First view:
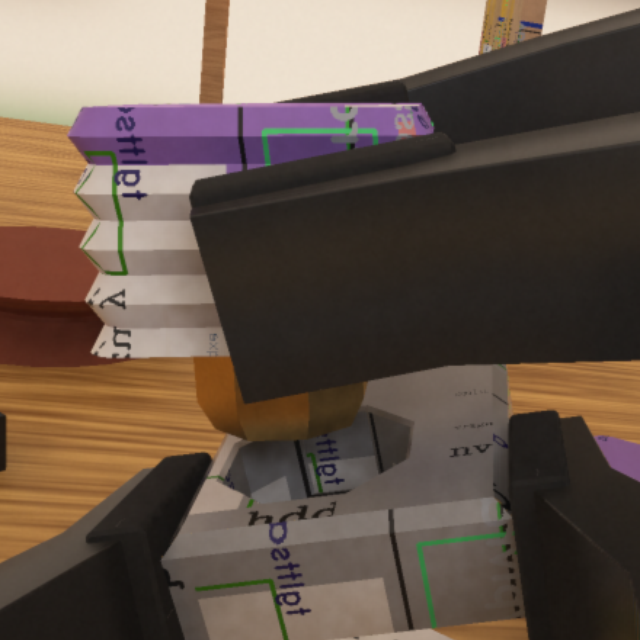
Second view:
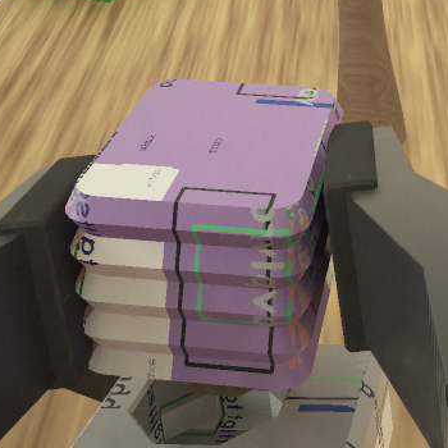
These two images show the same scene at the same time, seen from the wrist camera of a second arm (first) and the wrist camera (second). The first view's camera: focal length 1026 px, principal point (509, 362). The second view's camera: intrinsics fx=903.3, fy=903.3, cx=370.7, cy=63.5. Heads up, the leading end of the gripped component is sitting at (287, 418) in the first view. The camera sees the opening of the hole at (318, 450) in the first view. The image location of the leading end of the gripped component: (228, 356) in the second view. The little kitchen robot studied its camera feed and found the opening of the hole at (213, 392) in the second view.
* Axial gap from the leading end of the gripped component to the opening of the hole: 4.3 mm
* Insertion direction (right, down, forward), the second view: [0.10, 0.96, 0.25]
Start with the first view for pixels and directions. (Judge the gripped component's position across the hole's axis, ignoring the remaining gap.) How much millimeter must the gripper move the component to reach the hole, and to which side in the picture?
3.1 mm to the right
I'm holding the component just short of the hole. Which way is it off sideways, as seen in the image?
Left.
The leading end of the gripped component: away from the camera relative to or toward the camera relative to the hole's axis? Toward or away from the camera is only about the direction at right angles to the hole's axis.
Away
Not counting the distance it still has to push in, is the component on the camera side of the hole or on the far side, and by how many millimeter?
On the far side, 2.9 mm.
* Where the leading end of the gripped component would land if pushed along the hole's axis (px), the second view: (232, 379)
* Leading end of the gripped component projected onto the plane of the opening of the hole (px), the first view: (294, 446)
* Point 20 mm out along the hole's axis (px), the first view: (287, 312)
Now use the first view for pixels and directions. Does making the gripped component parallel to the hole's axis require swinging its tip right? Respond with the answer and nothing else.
Yes
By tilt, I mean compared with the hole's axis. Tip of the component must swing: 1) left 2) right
2
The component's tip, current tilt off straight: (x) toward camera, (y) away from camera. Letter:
x
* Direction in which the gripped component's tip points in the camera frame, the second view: [-0.02, 0.92, 0.39]
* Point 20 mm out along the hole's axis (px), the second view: (195, 282)
